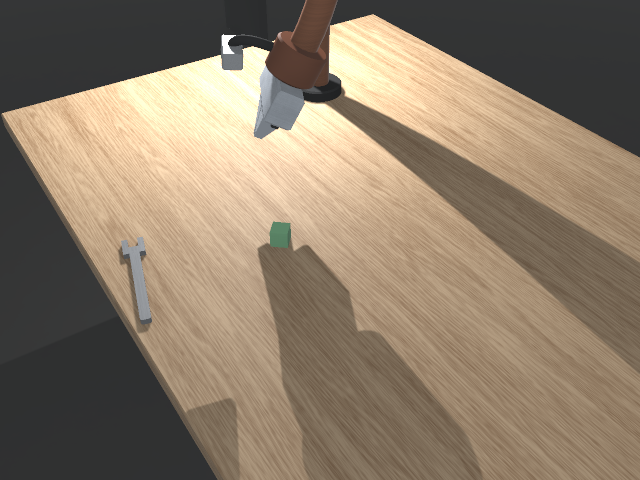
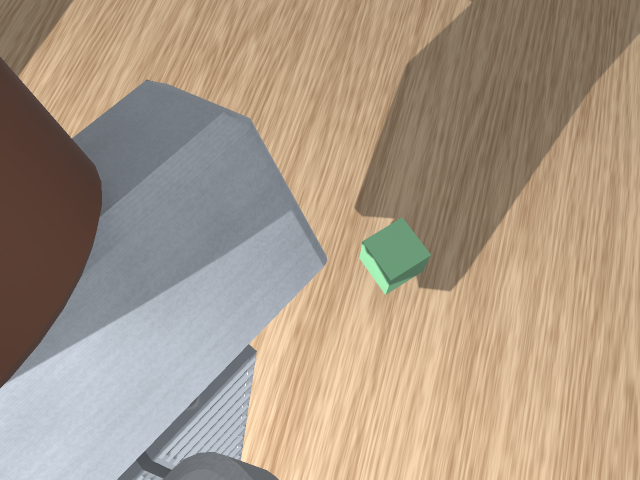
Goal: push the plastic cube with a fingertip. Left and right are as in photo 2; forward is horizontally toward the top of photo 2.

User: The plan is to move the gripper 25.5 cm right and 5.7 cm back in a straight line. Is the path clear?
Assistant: Yes.
